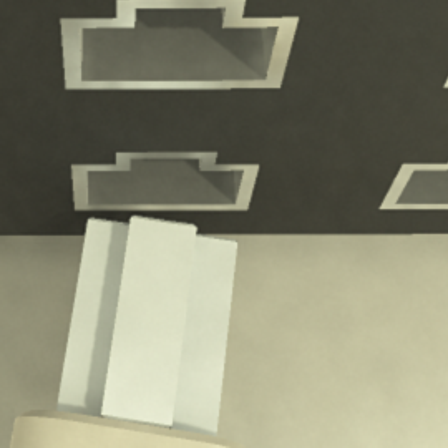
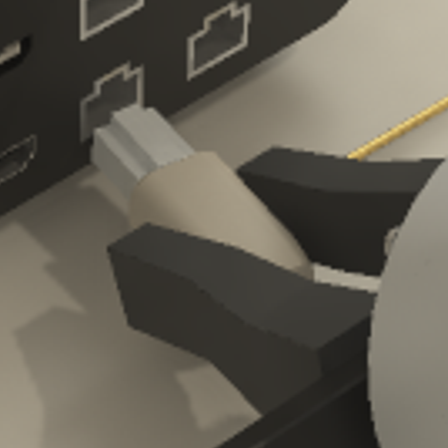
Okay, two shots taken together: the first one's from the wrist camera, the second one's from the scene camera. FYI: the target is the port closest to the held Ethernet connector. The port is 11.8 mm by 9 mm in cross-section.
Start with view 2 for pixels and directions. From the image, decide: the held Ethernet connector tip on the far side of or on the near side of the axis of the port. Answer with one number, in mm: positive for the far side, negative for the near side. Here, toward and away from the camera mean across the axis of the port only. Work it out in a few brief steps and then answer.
View 2: tip at (121, 132), port at (111, 103)
View 1: tip at (161, 239), port at (163, 187)
Let g be the gap along the axis, d the offset away from view 2's camera, and s the offset downward in view 2
s ≈ 2.8 mm
In view 2 it looks 4.1 mm out along the axis: 0.82 g + 0.57 d = 4.1
In view 1 it looks -0.3 mm across the axis (right is positive): 0.59 d - 0.81 s = -0.3
Solving: g = 2.7 mm, d = 3.3 mm
Answer: 3.3
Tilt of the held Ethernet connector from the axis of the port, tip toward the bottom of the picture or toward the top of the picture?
up
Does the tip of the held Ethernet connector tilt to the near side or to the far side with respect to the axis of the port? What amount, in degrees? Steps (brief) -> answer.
If it were straight, the held Ethernet connector would be seen about 56° from end-on
It's seen about 54° from end-on
Its rear end leans 56 - 54 = 2° to the near side, so its tip points to the far side
Answer: 2° to the far side
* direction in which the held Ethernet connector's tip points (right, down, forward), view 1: [0.15, -0.89, 0.42]
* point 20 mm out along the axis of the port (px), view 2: (193, 163)
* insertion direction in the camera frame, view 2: [-0.67, -0.55, 0.50]
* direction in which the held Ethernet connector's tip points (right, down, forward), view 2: [-0.54, -0.66, 0.52]
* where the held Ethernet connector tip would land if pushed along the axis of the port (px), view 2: (110, 124)
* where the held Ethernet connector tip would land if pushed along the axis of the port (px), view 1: (160, 209)
